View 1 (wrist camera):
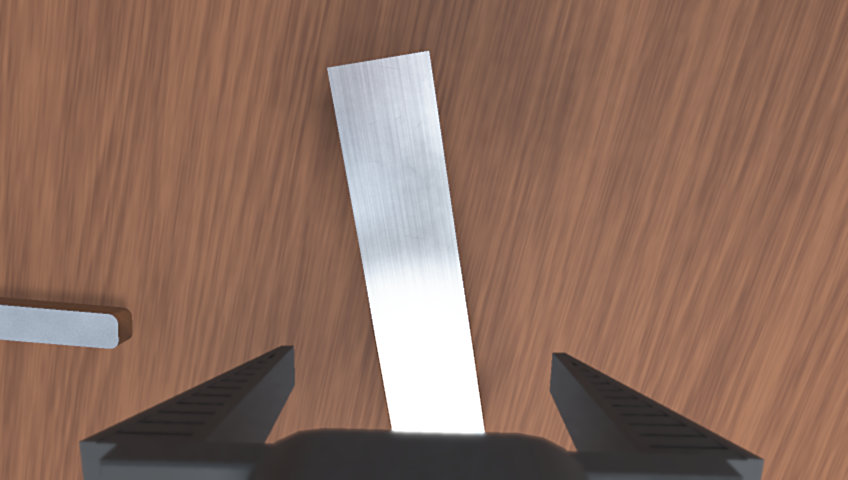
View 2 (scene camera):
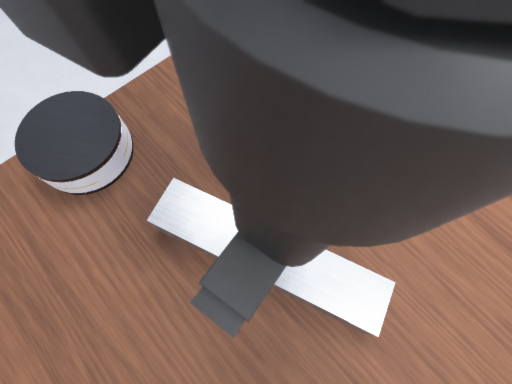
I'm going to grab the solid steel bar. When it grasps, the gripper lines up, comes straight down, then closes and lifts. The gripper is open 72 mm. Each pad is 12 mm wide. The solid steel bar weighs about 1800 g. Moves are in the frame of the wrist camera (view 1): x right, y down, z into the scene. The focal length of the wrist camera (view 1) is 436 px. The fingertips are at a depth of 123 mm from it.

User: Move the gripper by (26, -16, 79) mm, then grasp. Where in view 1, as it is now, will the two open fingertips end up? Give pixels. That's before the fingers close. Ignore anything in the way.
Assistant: (402, 281) and (558, 285)

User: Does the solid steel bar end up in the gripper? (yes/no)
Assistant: no

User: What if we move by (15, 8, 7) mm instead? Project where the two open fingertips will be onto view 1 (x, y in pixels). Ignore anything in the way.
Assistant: (353, 386) and (594, 392)

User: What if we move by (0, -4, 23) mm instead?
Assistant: (315, 332) and (530, 337)
